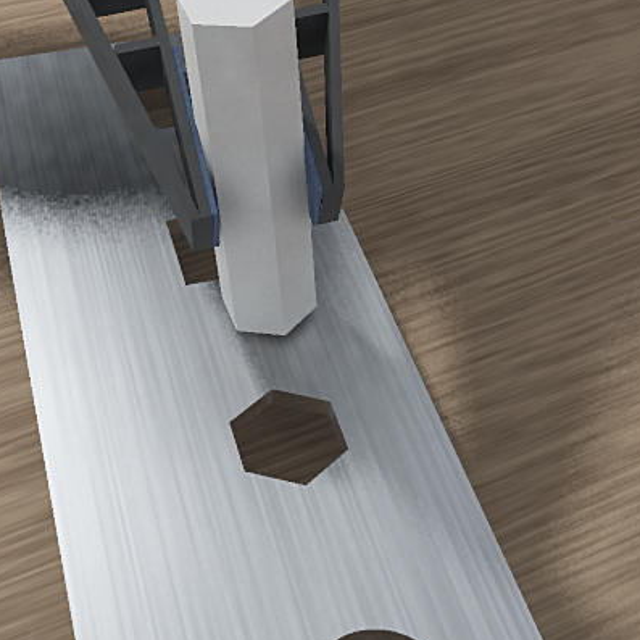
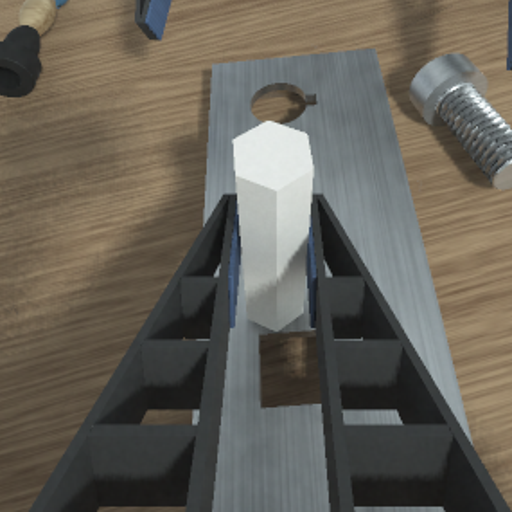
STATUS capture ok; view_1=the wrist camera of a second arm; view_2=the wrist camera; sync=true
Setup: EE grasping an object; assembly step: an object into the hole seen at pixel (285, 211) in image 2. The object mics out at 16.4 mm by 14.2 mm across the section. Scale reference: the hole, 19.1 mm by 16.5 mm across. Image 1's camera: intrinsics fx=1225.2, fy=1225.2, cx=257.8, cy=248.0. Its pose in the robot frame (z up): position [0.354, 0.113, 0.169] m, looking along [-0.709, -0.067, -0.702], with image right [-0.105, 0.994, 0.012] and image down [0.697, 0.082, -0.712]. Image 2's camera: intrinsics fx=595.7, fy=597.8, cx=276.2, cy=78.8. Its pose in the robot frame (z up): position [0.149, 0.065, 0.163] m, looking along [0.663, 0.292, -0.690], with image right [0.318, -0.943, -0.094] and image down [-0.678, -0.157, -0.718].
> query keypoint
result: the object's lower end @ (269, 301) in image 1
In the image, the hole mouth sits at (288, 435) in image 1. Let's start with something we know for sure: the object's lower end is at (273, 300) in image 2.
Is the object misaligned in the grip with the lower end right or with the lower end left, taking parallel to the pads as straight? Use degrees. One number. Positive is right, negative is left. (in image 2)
0
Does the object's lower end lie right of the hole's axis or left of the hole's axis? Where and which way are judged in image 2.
left
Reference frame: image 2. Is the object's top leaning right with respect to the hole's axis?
yes
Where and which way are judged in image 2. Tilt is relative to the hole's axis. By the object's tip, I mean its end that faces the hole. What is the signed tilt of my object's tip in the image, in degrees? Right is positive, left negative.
-5°
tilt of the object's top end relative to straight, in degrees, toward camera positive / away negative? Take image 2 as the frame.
+2°
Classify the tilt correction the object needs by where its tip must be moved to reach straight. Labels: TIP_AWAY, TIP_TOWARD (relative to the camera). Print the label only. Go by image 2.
TIP_TOWARD
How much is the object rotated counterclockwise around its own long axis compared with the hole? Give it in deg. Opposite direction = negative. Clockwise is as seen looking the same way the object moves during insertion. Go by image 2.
4
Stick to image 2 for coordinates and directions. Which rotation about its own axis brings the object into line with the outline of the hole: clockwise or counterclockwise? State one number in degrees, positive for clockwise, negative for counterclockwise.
4
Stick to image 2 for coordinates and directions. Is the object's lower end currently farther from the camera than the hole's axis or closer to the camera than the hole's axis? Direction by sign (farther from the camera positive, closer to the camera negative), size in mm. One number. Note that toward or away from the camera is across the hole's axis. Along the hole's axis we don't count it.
-26.5
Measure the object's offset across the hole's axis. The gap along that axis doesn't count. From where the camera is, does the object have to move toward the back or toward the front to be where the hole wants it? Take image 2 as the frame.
back
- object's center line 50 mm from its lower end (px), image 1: (241, 60)
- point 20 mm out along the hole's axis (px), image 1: (292, 350)
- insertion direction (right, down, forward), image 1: [-0.01, 0.71, 0.70]
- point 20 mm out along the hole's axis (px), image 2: (278, 168)
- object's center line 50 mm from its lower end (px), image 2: (272, 187)
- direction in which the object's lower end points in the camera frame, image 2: [0.00, 0.71, 0.71]
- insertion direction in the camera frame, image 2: [0.09, 0.72, 0.69]
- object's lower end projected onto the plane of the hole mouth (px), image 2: (273, 301)
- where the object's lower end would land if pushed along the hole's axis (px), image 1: (268, 305)
